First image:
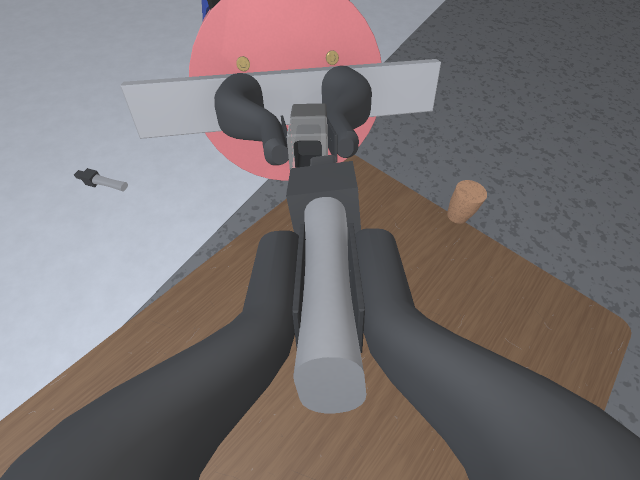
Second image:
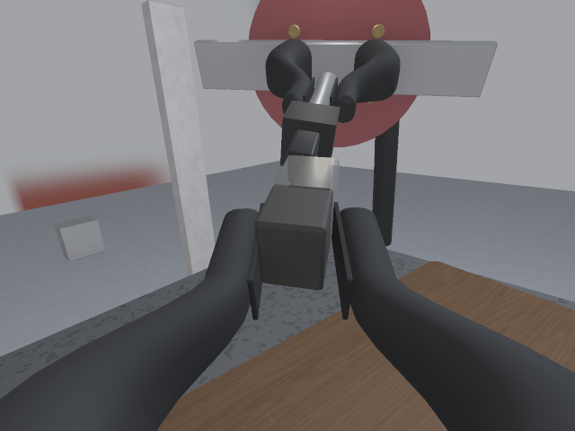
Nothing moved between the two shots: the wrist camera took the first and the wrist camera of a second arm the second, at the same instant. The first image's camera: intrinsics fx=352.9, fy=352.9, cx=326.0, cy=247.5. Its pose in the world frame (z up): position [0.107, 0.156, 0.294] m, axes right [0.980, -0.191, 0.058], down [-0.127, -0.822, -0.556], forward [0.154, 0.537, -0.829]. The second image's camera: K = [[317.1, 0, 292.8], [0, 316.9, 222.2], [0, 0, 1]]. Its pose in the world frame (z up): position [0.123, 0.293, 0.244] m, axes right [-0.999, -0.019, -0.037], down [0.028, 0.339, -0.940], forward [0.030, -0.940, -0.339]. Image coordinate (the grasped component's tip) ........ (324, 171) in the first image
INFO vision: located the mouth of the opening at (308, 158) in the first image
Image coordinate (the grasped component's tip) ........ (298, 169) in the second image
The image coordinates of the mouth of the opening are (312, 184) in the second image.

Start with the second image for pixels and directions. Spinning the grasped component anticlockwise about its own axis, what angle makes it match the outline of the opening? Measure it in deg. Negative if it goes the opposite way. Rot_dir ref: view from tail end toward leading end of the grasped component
-6
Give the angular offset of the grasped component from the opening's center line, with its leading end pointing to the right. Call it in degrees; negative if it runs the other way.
1
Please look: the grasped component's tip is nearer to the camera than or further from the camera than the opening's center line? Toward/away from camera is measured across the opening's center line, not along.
further
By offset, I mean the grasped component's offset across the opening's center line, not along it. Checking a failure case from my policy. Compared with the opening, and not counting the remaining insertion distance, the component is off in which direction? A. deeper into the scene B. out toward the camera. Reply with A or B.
A
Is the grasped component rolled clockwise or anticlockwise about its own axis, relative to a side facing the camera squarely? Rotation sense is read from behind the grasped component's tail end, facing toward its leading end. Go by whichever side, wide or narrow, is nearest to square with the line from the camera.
clockwise
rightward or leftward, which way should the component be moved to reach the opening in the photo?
rightward
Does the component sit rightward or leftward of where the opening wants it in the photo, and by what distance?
Leftward, 4.0 mm
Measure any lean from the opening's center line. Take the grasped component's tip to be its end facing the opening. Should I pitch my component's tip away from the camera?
No.
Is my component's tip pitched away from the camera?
Yes.
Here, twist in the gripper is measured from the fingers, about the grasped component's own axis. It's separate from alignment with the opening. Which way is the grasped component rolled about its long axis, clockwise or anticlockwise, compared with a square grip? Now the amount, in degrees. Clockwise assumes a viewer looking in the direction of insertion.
anticlockwise, 6 degrees
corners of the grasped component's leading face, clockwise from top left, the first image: (310, 157), (334, 154), (338, 184), (315, 187)
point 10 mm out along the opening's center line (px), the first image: (307, 176)
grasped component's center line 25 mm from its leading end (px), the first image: (326, 226)
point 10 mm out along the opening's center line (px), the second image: (318, 163)
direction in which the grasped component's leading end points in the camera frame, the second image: [-0.19, 0.63, -0.75]
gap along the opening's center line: 7.1 mm
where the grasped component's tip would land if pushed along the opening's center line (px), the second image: (292, 183)
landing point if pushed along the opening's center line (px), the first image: (324, 158)
